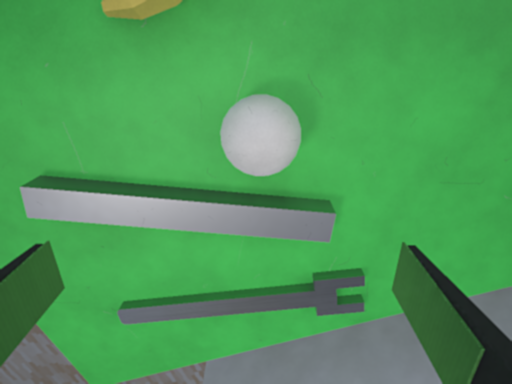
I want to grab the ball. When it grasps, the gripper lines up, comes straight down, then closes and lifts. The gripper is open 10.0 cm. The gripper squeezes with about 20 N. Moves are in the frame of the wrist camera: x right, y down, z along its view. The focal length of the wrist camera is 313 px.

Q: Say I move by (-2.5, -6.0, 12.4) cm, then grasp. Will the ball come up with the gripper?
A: No
